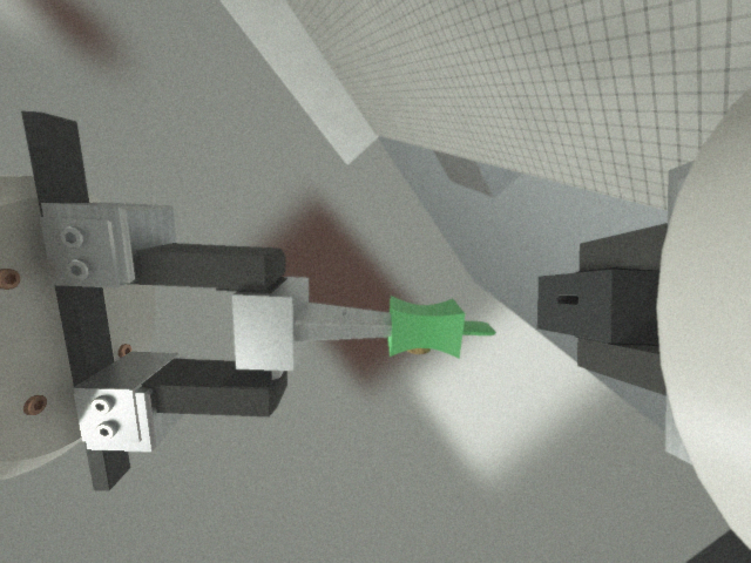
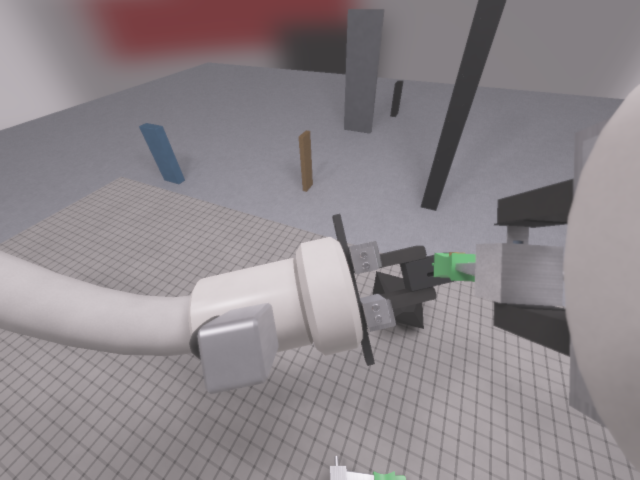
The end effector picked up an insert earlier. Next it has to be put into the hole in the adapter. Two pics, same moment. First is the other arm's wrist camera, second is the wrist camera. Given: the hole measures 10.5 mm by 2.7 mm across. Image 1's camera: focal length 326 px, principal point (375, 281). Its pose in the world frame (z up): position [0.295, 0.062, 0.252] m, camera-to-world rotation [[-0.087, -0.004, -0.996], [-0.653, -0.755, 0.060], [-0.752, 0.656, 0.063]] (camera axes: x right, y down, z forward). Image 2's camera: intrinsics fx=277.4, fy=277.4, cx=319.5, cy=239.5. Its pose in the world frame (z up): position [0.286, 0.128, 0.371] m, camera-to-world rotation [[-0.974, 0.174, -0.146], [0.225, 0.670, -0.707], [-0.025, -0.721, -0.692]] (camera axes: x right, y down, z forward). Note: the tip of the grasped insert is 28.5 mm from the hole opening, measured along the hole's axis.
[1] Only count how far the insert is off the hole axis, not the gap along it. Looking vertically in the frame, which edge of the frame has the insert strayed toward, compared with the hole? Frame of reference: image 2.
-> The top edge
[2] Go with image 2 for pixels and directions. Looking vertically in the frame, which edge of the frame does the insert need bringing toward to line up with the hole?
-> The bottom edge
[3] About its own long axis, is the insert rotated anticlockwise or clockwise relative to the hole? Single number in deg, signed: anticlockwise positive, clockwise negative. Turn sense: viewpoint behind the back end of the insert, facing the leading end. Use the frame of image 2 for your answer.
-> -16.2
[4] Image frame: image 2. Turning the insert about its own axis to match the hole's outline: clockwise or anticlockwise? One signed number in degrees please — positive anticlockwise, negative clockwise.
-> 16.2
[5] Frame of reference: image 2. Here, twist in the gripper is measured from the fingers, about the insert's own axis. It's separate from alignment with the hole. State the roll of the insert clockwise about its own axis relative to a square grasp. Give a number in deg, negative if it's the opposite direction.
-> 0.0
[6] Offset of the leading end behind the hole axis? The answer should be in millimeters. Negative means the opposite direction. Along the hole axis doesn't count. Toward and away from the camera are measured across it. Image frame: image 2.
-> -10.5
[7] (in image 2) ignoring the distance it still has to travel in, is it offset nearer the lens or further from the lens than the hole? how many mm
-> nearer the lens, 10.5 mm
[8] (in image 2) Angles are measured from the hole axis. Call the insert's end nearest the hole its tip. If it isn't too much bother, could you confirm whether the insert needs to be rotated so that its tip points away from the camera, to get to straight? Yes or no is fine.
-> Yes
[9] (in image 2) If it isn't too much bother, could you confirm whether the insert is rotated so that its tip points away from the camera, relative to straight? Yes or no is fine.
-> No
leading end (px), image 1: (491, 328)
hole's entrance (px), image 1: (567, 299)
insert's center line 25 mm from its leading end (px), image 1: (409, 325)
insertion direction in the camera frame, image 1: [1.00, 0.05, 0.06]
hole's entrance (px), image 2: (434, 273)
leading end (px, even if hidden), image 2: (437, 264)
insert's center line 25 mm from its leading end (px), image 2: (459, 266)
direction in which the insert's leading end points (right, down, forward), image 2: [-0.03, 0.04, 1.00]
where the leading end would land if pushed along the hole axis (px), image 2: (421, 262)
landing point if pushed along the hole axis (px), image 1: (581, 332)
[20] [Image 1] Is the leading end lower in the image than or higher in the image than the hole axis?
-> lower
